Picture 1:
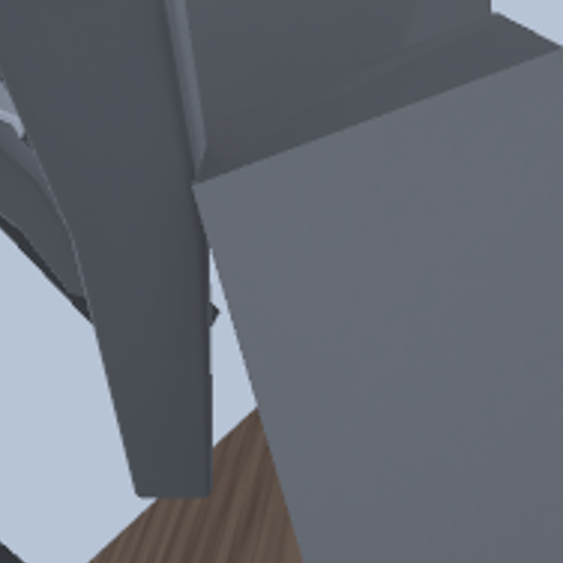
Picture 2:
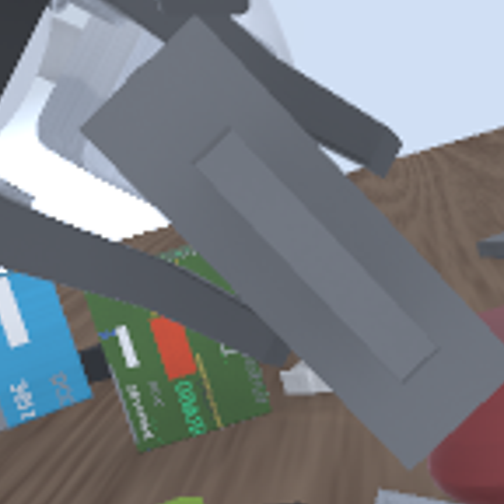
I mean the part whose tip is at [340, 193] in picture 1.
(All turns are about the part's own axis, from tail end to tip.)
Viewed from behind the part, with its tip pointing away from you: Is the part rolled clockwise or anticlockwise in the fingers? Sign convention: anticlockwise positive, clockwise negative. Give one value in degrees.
18
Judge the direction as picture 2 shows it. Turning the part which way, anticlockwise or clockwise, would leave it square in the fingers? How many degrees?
18° anticlockwise
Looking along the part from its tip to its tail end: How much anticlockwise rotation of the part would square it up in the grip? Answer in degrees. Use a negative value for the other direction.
18
